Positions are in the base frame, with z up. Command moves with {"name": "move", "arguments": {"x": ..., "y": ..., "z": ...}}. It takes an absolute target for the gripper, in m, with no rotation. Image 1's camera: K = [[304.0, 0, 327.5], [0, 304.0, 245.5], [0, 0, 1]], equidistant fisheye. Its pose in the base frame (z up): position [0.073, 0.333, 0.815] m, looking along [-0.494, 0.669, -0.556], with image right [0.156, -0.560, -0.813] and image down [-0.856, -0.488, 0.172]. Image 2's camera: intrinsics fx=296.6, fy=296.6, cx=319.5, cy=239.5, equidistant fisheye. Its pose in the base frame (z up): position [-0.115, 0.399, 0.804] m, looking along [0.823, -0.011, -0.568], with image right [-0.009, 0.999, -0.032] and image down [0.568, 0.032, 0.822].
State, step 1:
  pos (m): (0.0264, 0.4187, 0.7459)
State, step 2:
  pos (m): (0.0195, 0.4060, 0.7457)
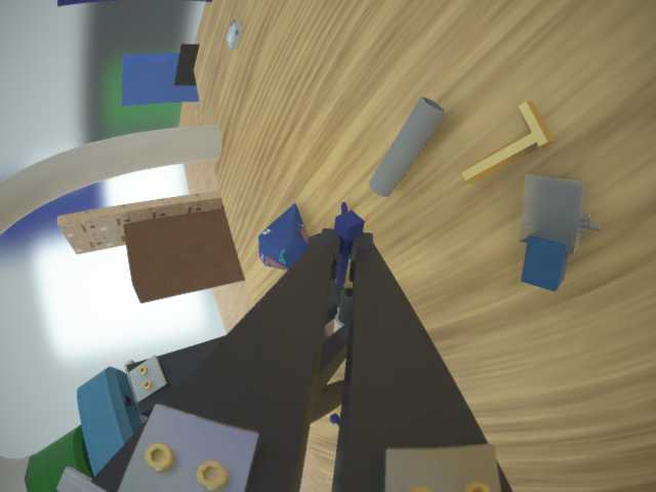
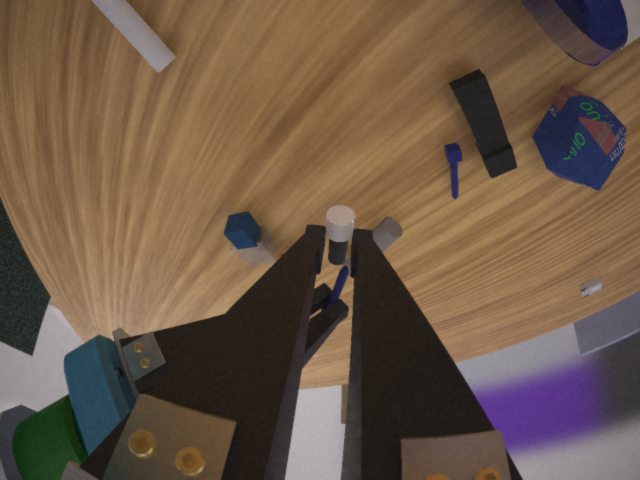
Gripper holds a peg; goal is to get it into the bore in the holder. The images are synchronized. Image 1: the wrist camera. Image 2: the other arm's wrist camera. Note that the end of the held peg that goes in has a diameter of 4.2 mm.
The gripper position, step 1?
(0.0264, 0.4187, 0.7459)
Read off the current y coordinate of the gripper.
0.4060
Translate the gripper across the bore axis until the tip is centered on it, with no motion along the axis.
{"name": "move", "arguments": {"x": 0.0199, "y": 0.4021, "z": 0.7427}}
